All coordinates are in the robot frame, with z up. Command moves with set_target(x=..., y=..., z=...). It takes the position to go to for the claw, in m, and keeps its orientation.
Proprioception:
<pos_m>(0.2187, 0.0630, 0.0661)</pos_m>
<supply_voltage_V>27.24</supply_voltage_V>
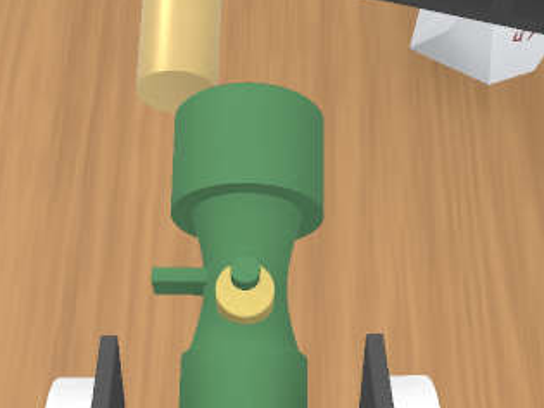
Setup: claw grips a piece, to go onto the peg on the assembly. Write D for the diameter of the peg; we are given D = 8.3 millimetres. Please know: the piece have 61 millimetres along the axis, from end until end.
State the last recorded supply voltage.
27.24 V
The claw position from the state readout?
(0.2187, 0.0630, 0.0661)
